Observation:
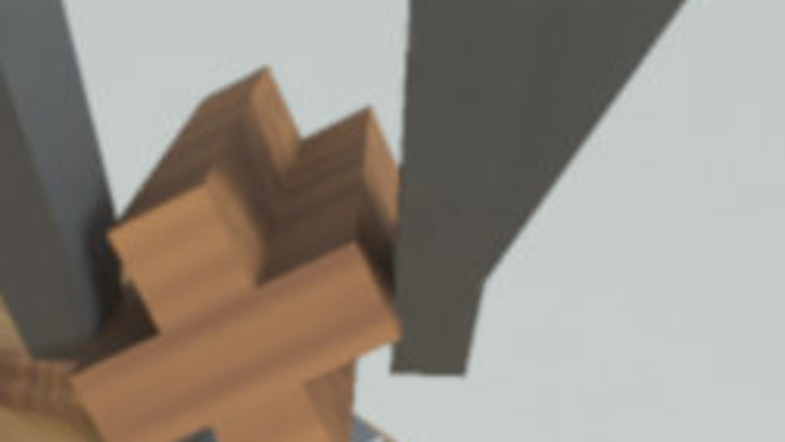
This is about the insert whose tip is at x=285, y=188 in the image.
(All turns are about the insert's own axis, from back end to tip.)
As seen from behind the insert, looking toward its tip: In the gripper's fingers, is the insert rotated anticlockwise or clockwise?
Anticlockwise
